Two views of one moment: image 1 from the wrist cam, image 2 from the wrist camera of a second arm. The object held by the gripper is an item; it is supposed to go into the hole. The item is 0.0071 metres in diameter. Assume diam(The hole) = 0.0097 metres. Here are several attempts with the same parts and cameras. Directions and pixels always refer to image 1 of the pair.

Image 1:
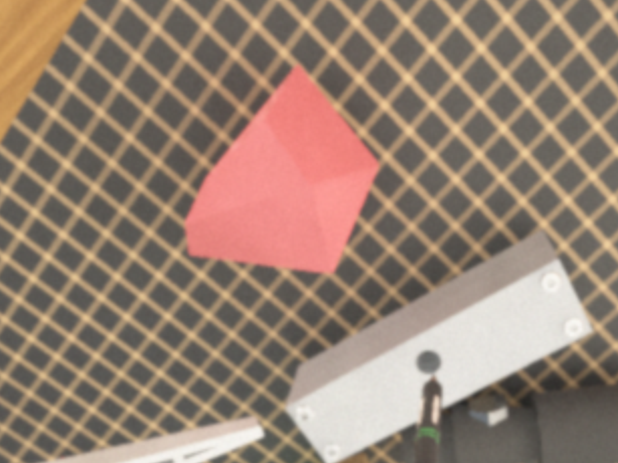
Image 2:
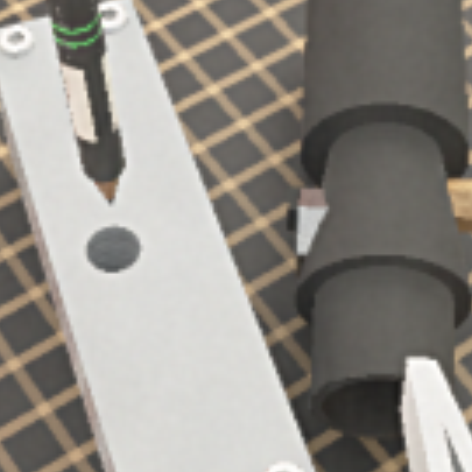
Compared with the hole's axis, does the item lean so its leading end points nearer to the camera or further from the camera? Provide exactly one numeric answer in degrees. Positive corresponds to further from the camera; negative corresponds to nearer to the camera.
+1

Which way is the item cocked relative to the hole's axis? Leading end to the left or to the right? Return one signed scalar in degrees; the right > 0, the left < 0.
+3

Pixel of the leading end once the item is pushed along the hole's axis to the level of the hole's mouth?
[433, 362]

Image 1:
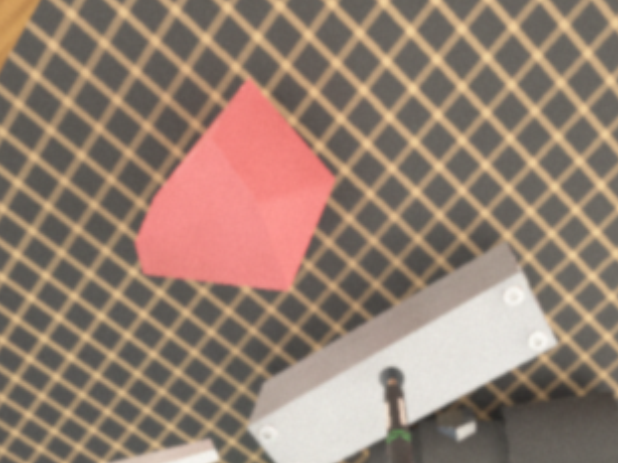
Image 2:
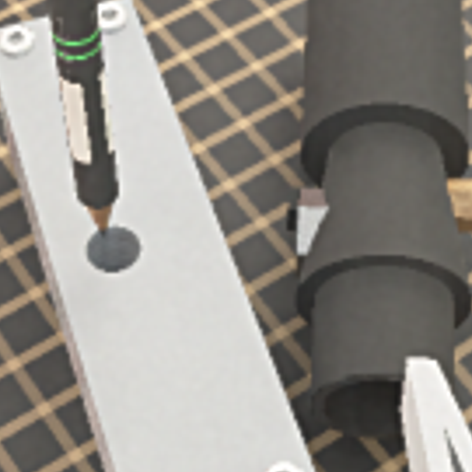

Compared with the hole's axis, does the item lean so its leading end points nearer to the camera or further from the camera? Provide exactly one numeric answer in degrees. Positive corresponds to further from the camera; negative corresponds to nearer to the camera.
+1

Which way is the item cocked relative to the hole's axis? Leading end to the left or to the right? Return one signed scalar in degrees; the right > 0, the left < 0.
-3

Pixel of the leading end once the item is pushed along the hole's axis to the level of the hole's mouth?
[392, 374]

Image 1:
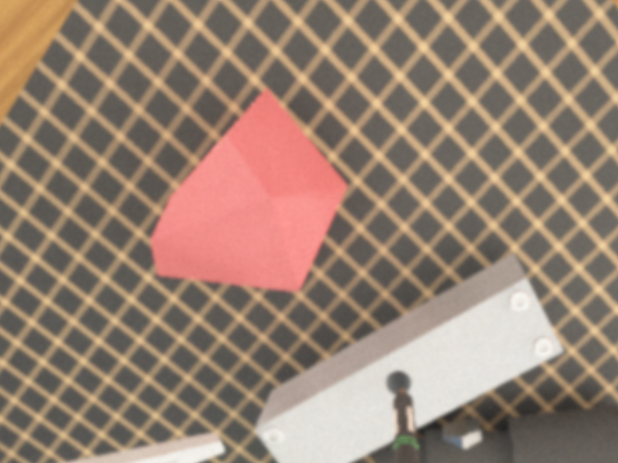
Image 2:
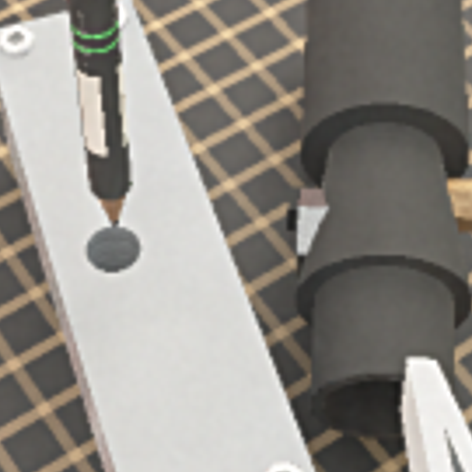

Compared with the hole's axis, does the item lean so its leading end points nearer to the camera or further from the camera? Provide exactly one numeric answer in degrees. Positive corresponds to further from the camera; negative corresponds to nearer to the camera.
0

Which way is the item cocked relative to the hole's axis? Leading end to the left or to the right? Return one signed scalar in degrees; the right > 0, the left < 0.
-2

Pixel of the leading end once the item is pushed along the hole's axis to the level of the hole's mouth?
[402, 383]

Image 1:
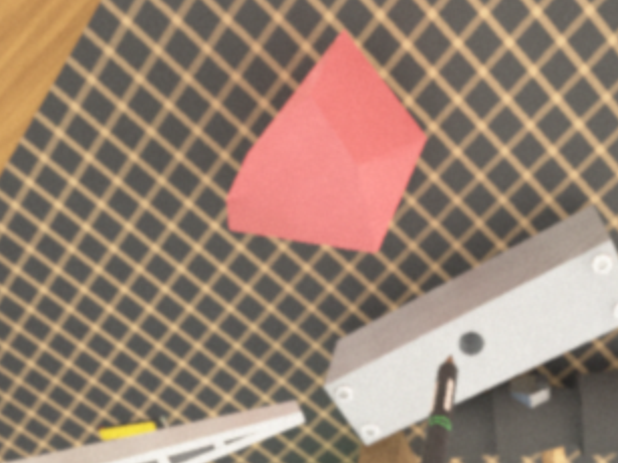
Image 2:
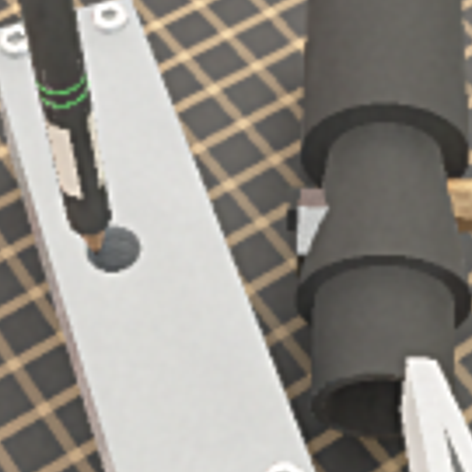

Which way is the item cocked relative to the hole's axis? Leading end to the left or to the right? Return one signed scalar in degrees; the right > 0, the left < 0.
+4

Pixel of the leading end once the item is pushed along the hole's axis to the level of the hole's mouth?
[450, 343]

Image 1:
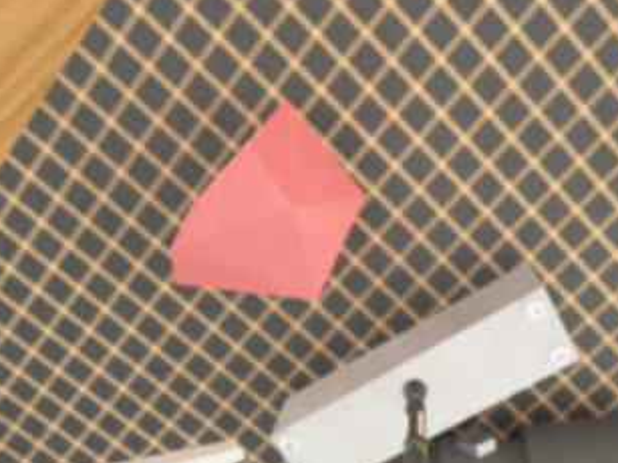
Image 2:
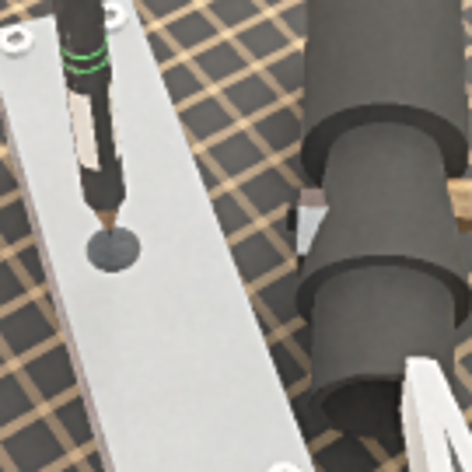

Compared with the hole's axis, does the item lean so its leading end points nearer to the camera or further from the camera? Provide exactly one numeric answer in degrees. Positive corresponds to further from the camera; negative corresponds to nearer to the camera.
0

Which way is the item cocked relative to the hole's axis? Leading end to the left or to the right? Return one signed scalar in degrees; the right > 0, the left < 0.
0

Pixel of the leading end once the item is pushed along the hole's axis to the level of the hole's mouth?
[415, 390]

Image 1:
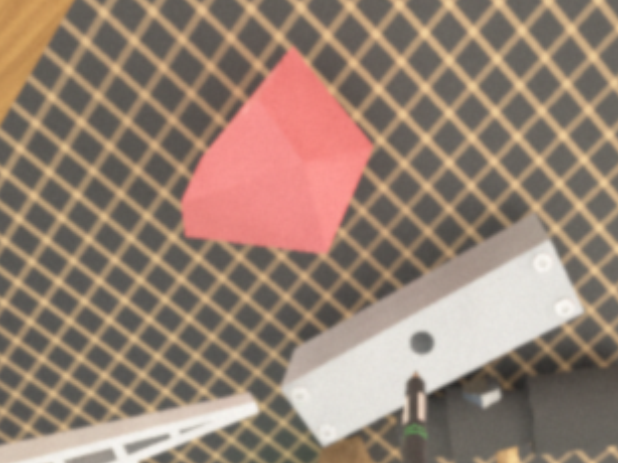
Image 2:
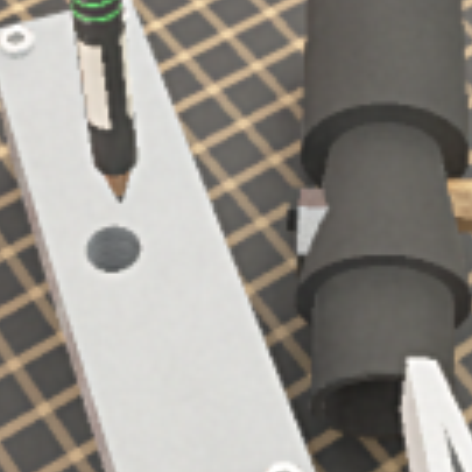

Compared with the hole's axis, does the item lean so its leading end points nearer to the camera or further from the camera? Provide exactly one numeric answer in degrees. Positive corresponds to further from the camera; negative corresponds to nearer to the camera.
0

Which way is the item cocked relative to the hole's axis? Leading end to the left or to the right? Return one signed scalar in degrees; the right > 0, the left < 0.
0

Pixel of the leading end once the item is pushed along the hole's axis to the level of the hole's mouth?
[416, 351]
